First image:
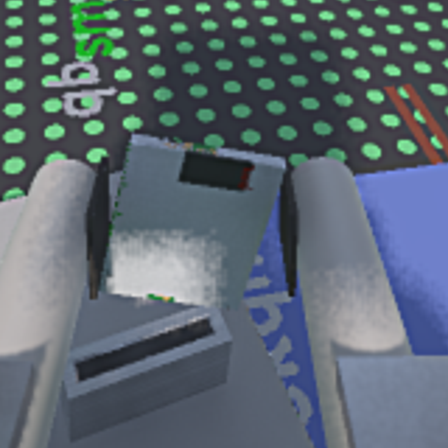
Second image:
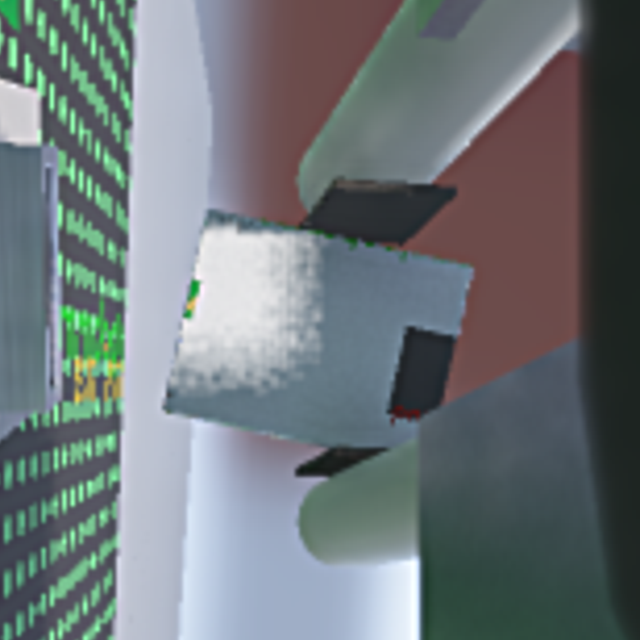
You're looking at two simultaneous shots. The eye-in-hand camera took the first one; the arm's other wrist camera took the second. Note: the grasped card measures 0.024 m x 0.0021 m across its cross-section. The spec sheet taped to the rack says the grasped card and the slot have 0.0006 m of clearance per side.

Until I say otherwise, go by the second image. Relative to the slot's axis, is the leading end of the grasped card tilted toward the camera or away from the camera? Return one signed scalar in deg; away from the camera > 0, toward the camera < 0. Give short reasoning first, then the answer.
If it were straight, the grasped card would be seen about 84° from end-on
It's seen about 86° from end-on
Its tail end leans 86 - 84 = 2° away from the camera, so its leading end points toward the camera
Answer: -2
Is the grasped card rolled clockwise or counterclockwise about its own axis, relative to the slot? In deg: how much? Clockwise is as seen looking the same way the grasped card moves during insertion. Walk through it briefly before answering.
Across its leading end, its midline runs from (162, 410) to (207, 211)
Matched to the slot, that would run from (165, 410) to (205, 204)
So it's rolled about 22° clockwise
Answer: 22 deg clockwise
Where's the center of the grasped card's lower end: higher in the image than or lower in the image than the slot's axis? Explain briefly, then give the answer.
Leading end at (184, 311), slot at (52, 281)
Gap along the axis ≈ 16.6 mm
Pushed straight in, it lands at (47, 305)
Its miss has a component of 23.8 px down in the image
Scale that way ≈ 8.7 px/mm
Offset = 23.8 / 8.7 = 2.7 mm
Answer: lower
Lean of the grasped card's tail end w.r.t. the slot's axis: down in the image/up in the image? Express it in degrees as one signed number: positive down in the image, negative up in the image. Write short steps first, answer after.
Leading end at (184, 311)
30 mm back along its center line: (432, 365)
If it were straight, that would be at (441, 321)
The difference has a component of 44.5 px down in the image
At about 8.91 px/mm, that's 44.5 / 8.91 = 5.0 mm
Its tail end leans asin(5.0 / 30) = 10° that way, so its leading end points up in the image
Answer: 10
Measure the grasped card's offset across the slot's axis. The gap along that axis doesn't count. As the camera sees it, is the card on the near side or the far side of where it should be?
the near side
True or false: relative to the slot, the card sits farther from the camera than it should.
False
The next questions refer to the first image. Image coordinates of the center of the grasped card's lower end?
(168, 296)
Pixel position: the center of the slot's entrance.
(146, 346)
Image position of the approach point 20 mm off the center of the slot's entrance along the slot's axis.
(149, 274)
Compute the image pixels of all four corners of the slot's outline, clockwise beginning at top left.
(74, 362), (207, 315), (214, 331), (79, 380)
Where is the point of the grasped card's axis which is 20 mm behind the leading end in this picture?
(192, 208)
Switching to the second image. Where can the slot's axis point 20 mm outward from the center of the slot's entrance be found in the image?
(215, 288)
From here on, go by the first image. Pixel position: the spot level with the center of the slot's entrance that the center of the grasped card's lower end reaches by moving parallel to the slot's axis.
(164, 355)
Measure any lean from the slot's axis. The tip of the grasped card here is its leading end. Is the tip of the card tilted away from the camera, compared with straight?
No
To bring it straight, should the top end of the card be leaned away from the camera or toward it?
Lean it 4 degrees toward the camera.
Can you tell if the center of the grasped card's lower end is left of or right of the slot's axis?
right
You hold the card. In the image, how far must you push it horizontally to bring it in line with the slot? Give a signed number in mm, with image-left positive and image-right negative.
+3.3 mm
